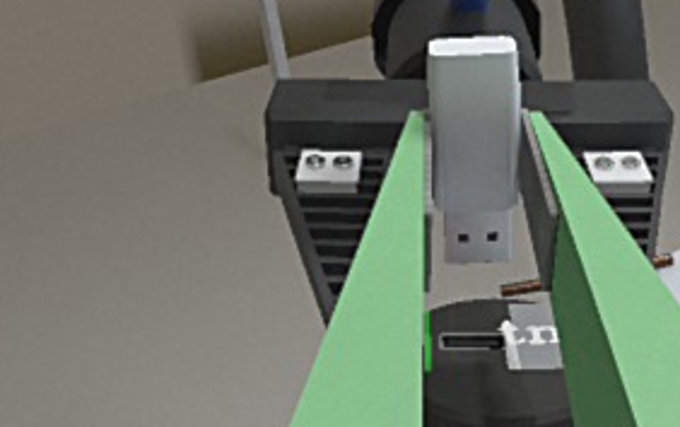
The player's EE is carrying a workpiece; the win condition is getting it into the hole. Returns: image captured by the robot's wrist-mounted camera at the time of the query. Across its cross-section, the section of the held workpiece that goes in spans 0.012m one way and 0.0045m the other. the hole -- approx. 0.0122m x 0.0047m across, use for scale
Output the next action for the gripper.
Swing the workpiece's back end 3 deg right and 5 deg farther from the camera, pivoting on its tip. Then push it straight in.
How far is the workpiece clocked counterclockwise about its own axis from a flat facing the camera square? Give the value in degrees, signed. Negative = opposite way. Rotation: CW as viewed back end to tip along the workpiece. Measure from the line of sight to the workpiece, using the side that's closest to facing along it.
2
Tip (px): [477, 257]
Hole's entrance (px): [473, 341]
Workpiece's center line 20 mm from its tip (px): [475, 160]
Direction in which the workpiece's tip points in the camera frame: [0.06, 0.96, 0.29]
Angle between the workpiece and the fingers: 90 deg
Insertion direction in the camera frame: [0.00, 0.98, 0.20]
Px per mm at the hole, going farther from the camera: 2.7
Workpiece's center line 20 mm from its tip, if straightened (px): [481, 156]
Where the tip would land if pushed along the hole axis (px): [473, 341]
